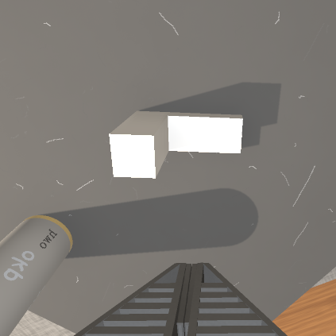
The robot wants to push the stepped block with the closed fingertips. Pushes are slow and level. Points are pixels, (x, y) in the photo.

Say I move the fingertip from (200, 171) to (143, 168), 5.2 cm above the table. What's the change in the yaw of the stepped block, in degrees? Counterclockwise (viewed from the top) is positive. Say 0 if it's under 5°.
-26
